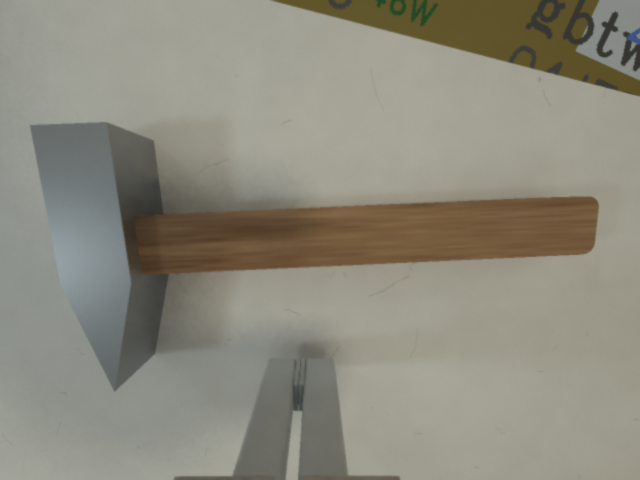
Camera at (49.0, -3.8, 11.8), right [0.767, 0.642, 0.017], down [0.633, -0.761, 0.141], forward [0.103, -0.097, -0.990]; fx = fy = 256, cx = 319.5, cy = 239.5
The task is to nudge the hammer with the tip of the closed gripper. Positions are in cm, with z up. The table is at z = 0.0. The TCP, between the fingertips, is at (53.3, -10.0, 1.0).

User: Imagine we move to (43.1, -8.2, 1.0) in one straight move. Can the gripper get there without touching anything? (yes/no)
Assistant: no

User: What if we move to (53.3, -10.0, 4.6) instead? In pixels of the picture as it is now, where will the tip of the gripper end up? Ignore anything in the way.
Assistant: (294, 443)

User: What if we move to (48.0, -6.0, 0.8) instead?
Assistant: (266, 229)
